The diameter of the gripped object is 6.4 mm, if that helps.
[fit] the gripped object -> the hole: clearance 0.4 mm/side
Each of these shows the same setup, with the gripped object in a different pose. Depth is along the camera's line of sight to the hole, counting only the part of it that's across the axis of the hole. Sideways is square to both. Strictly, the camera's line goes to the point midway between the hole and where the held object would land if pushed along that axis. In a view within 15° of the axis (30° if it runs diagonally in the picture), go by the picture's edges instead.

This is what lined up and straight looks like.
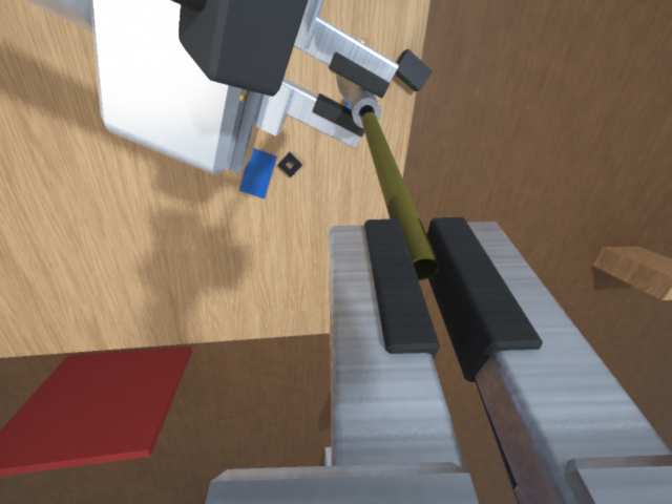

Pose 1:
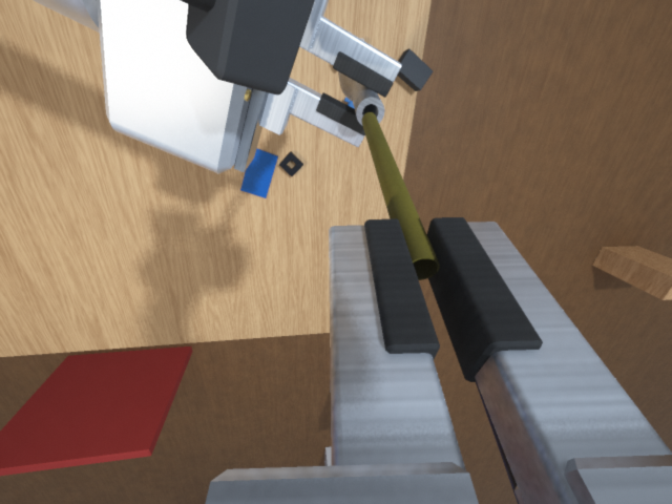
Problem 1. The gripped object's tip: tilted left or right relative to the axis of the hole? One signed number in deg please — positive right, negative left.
0.0
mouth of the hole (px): (370, 112)
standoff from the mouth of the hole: 10.3 mm

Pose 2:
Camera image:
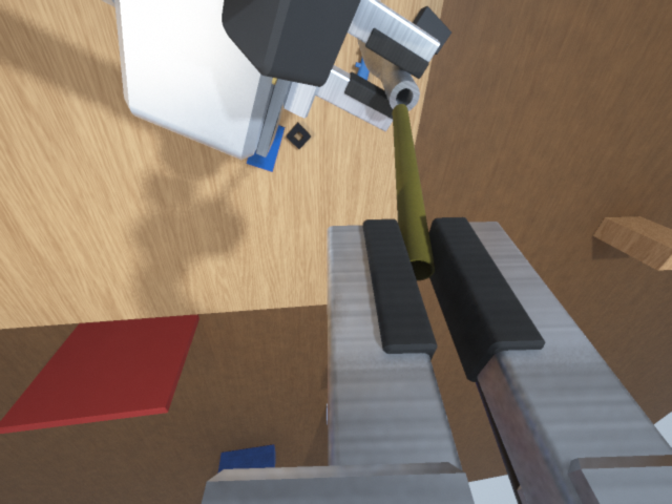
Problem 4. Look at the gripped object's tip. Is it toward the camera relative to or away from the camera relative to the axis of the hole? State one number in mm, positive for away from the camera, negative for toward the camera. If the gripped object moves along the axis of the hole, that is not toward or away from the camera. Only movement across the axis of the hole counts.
0.3
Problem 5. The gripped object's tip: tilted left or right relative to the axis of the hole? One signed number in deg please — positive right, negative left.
5.2
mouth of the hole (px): (404, 97)
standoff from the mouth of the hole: 8.8 mm
